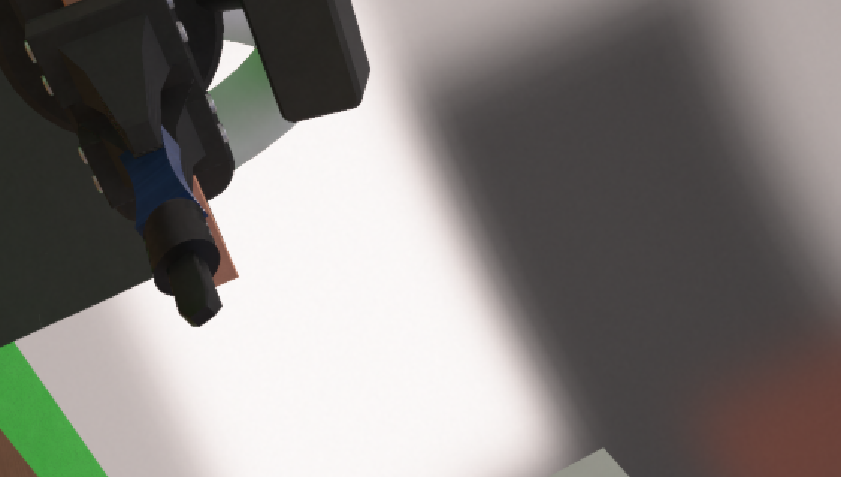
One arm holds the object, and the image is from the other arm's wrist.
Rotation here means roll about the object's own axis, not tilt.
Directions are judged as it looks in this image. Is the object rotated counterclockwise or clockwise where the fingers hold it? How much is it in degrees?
counterclockwise, 16 deg
